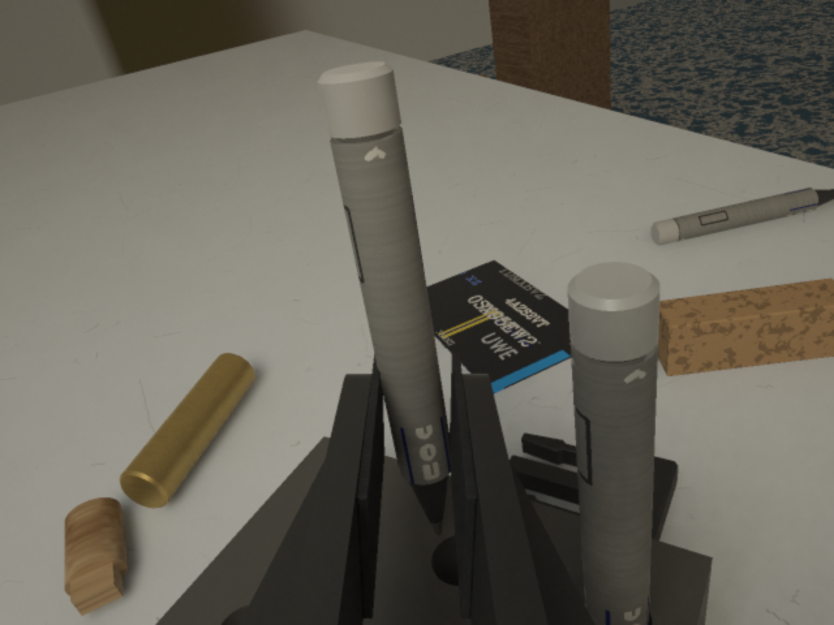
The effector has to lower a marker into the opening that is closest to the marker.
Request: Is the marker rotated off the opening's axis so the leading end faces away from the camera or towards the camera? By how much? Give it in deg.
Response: towards, 3°

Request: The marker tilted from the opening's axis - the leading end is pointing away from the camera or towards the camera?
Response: towards

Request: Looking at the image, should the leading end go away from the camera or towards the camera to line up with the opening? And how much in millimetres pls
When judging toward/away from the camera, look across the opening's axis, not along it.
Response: towards, 6 mm

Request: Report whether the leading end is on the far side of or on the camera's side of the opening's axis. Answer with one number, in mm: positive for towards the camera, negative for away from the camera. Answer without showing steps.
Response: -6

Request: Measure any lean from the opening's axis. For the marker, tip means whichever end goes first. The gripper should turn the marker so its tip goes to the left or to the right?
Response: So the tip goes to the right.

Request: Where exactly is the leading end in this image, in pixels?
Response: (438, 533)

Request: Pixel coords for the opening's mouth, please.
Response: (460, 559)

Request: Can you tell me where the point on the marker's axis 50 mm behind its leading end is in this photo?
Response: (403, 338)

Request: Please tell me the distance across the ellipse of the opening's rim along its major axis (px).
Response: 59 px

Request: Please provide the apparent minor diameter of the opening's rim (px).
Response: 51 px

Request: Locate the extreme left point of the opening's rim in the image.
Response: (431, 566)

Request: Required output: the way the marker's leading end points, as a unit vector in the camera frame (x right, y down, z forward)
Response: [0.14, 0.87, 0.48]

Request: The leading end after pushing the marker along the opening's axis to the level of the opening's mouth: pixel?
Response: (440, 541)

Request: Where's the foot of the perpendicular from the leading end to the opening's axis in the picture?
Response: (459, 551)

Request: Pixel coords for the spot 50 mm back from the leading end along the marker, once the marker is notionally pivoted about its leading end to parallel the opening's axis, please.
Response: (395, 348)

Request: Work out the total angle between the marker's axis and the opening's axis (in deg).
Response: 4°
